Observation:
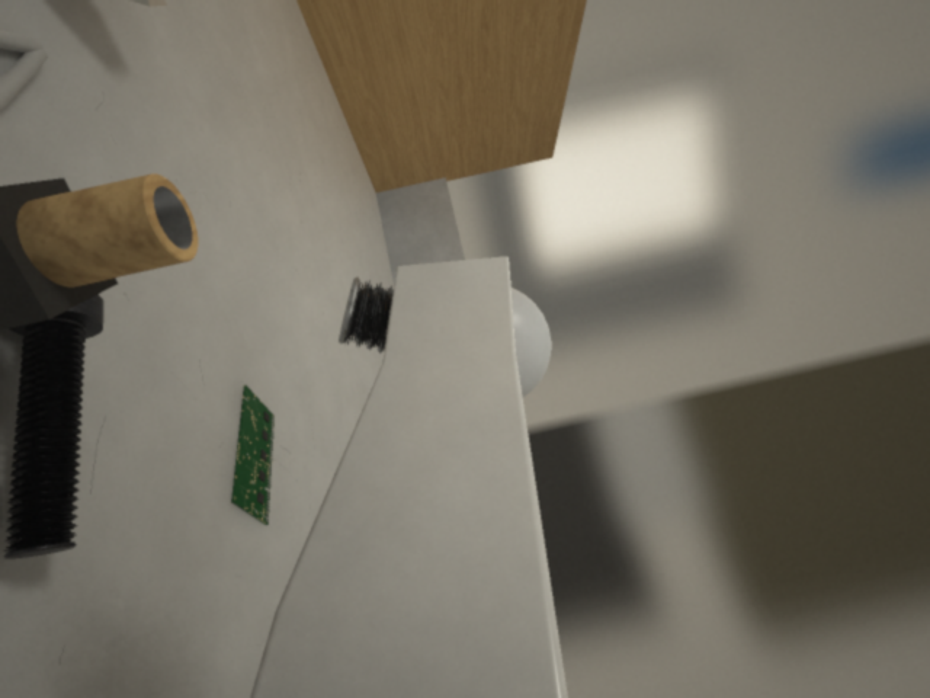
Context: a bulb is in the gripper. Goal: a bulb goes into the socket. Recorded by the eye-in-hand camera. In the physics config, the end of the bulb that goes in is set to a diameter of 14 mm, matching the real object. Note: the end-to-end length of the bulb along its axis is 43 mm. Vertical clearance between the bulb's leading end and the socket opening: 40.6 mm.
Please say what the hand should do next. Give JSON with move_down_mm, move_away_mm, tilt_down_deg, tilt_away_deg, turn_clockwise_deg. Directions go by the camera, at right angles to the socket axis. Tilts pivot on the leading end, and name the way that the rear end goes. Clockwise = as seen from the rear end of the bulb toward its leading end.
{"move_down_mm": -26.3, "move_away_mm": 31.2, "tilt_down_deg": -29, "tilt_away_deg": -10, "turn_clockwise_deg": 0}
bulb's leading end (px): [346, 309]
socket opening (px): [174, 218]
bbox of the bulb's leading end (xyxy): [338, 276, 354, 343]
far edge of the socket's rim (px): [189, 218]
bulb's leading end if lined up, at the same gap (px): [338, 181]
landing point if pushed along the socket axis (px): [142, 355]
